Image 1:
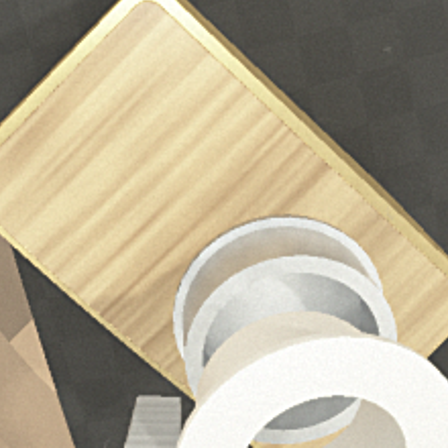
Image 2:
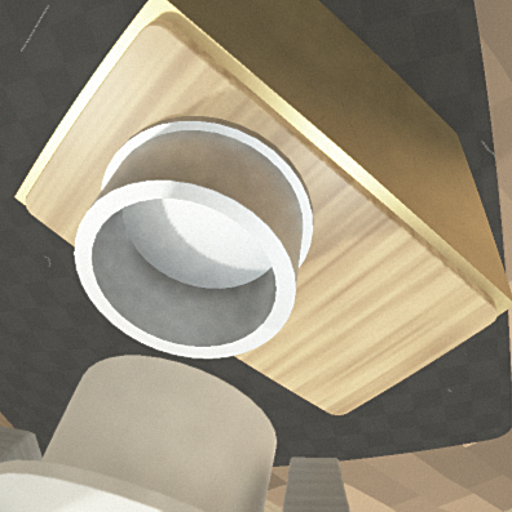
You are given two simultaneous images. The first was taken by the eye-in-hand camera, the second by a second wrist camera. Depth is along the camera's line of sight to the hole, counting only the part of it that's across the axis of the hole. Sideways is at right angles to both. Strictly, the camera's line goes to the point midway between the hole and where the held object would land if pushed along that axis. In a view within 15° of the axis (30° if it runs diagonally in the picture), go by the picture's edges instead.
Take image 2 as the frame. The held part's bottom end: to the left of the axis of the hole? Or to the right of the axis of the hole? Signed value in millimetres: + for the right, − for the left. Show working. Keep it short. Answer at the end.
Leading end at [175, 424], hole at [181, 280]
Gap along the axis ≈ 29.2 mm
Pushed straight in, it lands at [208, 303]
Its miss has a component of 33.4 px to the right
Scale that way ≈ 5.13 px/mm
Offset = 33.4 / 5.13 = 6.5 mm
Answer: +6.5
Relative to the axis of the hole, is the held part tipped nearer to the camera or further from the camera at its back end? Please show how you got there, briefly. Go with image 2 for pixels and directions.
If it were straight, the held part would be seen about 57° from end-on
It's seen about 59° from end-on
Its back end leans 59 - 57 = 2° further from the camera, so its leading end points nearer to the camera
Answer: Further
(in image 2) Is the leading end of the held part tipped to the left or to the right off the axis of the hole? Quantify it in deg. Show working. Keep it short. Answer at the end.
Leading end at [175, 424]
10 mm back along its center line: [157, 476]
If it were straight, that would be at [161, 476]
The difference has a component of 4.1 px to the left
At about 6.66 px/mm, that's 4.1 / 6.66 = 0.6 mm
Its back end leans asin(0.6 / 10) = 3° that way, so its leading end points to the right
Answer: 3 deg right
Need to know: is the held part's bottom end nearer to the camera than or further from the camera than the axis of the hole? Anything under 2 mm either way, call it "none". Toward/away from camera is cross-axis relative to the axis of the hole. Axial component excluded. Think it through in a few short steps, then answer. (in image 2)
Image 2: leading end at [175, 424], hole at [181, 280]
Image 1: leading end at [291, 396], hole at [292, 354]
Let g be the gap along the axis, d the offset away from image 2's camera, and s the offset to the right in image 2
s ≈ 6.5 mm
In image 2 it looks 22.5 mm out along the axis: 0.69 g + 0.73 d - 0.03 s = 22.5
In image 1 it looks 7.1 mm out along the axis: 0.46 g - 0.68 d - 0.58 s = 7.1
Solving: g = 29.0 mm, d = 3.7 mm
Answer: Further
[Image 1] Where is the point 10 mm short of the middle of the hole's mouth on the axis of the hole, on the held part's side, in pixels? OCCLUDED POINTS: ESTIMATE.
[299, 375]
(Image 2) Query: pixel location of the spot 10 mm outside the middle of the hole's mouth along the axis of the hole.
[168, 316]
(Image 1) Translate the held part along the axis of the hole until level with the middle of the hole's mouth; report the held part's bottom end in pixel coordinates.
[271, 330]
